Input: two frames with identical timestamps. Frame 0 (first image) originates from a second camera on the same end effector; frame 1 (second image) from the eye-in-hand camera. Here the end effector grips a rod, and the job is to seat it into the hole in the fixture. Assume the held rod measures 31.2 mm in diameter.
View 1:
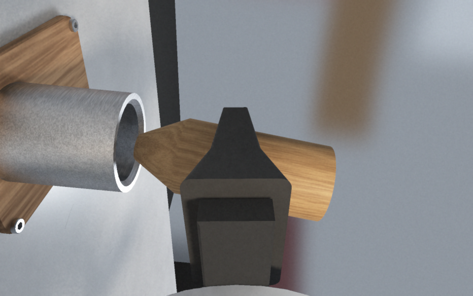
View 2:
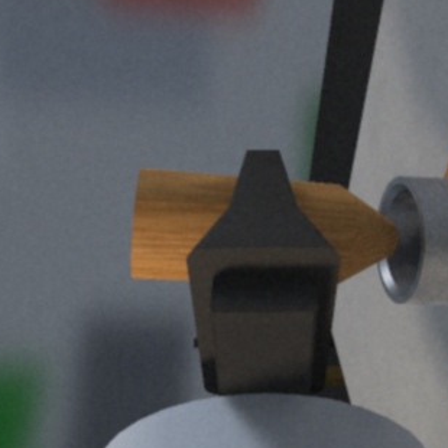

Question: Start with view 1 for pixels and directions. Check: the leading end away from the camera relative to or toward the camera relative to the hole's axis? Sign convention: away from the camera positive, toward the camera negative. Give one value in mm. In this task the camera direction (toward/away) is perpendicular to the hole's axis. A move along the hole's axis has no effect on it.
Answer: 0

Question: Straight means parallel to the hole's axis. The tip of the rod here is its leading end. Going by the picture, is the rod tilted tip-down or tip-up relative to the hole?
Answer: tip-up

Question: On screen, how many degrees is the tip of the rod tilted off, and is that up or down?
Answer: 6°, up

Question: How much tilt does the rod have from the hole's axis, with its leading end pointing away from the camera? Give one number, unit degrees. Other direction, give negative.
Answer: 0

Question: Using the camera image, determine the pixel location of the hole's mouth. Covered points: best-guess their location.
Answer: (131, 142)

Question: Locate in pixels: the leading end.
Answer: (138, 146)

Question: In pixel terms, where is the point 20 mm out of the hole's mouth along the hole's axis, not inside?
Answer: (180, 147)

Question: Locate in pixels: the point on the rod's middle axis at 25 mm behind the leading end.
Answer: (198, 158)

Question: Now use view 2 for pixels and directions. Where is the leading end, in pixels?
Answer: (389, 238)

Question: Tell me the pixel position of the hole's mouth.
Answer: (396, 239)

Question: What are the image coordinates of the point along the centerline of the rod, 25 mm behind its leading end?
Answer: (313, 233)

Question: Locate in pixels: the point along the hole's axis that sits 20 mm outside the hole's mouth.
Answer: (335, 237)

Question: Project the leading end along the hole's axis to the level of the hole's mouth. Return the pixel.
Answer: (398, 238)

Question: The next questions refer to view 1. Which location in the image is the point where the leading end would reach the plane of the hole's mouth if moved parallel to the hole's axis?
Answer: (131, 146)

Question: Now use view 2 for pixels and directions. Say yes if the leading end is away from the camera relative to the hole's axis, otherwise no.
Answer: No

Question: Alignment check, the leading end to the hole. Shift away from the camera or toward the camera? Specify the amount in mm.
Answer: 1 mm away

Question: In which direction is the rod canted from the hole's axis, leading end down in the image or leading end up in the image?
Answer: Down

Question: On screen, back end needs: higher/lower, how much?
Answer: Lower, 2°

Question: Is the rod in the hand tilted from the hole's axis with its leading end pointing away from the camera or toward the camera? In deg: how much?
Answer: 6 degrees away

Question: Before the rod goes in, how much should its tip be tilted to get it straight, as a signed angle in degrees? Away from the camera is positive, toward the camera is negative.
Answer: -6°
